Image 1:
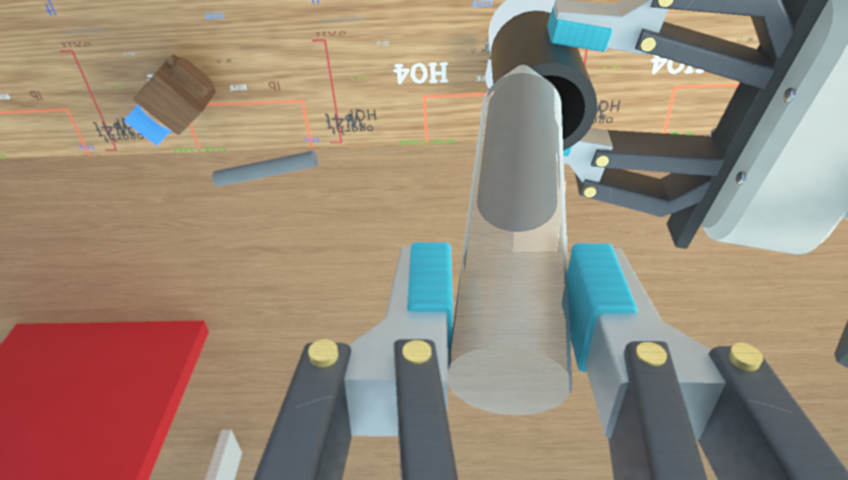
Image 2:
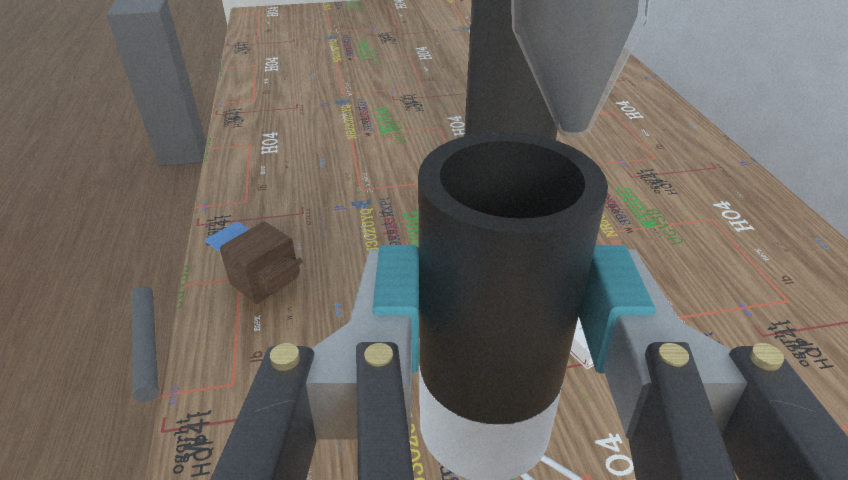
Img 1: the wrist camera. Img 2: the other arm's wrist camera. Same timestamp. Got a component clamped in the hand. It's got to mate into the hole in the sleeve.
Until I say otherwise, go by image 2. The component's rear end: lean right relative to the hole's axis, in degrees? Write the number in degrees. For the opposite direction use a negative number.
-7
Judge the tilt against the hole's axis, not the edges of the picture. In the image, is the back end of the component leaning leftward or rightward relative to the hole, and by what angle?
Leftward, 7°
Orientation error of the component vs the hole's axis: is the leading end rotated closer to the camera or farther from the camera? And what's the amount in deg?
closer, 3°
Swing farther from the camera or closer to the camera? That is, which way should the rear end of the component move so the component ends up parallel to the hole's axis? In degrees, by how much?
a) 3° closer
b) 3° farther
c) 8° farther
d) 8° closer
a
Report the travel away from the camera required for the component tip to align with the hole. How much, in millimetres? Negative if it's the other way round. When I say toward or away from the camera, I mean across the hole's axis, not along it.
-14.5
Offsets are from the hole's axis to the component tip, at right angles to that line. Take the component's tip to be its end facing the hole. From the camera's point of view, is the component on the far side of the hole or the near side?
The far side
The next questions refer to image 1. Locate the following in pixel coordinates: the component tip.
(522, 73)
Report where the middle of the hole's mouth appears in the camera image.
(545, 111)
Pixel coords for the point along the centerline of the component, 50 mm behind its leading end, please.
(518, 167)
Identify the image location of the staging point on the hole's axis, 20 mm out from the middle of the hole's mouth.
(552, 140)
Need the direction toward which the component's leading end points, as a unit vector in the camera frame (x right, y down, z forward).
[0.14, -0.70, 0.70]
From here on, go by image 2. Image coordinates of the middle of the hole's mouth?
(511, 176)
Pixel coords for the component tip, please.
(574, 131)
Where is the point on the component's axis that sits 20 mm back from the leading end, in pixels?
(577, 27)
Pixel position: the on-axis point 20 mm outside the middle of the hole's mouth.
(523, 72)
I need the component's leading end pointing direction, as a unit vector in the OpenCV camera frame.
[0.11, 0.82, 0.56]
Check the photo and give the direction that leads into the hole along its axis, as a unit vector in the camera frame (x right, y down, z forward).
[0.00, 0.78, 0.62]
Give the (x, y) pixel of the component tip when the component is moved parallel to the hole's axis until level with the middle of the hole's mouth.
(571, 144)
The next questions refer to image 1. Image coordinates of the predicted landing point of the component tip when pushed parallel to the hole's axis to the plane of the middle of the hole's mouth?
(522, 69)
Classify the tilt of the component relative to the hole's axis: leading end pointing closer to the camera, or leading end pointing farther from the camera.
closer
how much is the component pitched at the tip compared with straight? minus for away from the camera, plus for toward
+4°
